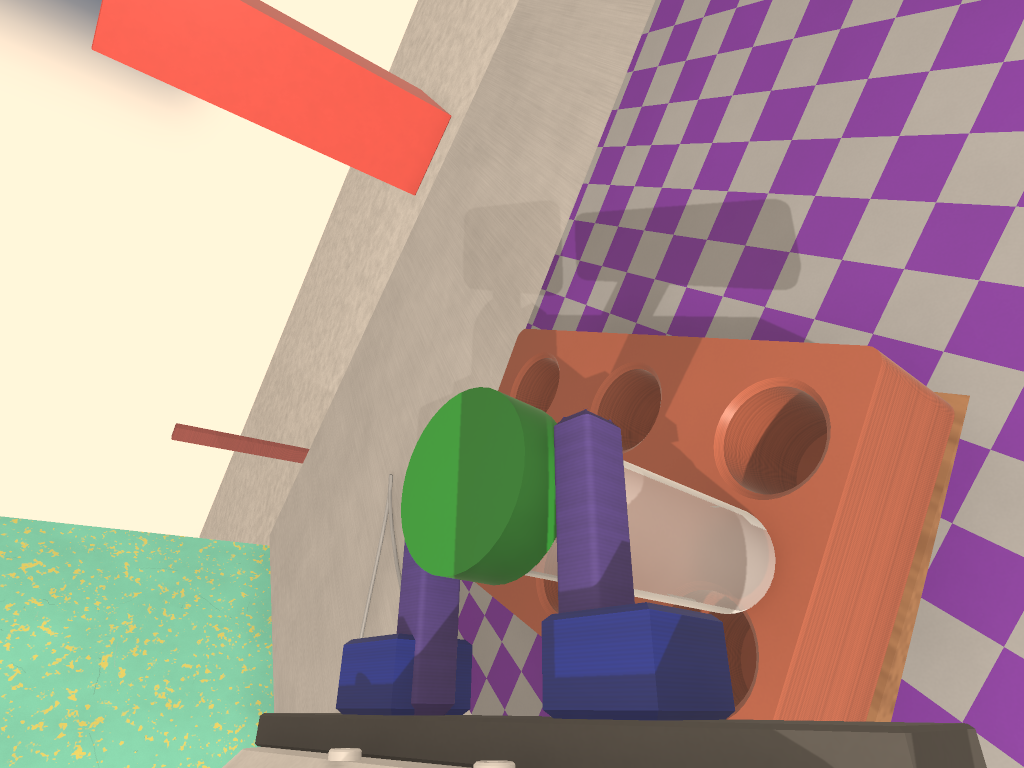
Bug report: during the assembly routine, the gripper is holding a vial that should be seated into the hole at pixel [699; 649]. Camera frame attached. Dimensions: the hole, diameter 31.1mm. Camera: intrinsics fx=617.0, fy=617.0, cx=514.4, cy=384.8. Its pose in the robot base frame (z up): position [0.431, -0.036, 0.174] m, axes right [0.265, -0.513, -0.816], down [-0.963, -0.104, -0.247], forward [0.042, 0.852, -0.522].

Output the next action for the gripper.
Tilt the vial's back end 7.1 degrees further from the camera, pivoting on its leading end. Move the vial 24 mm toward the bottom of the picture and 6 mm further from the camera. Then slide it straight in.
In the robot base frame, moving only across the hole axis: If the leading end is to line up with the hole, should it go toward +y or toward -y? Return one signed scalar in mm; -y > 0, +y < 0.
-1
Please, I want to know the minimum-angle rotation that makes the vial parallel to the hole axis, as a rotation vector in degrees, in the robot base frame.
[-7, -1, 1]
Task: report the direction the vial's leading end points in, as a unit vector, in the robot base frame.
[-0.10, 0.12, -0.99]
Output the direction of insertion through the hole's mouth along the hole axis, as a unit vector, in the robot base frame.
[-0.09, 0.00, -1.00]
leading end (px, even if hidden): [725, 559]
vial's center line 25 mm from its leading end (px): [673, 543]
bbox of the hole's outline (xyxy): [654, 588, 751, 714]
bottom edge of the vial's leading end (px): [719, 607]
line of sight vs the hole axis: 37.5 degrees
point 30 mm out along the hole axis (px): [620, 635]
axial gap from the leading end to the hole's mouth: 3 mm
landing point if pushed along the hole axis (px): [732, 561]
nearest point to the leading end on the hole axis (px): [693, 648]
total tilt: 7.2 degrees
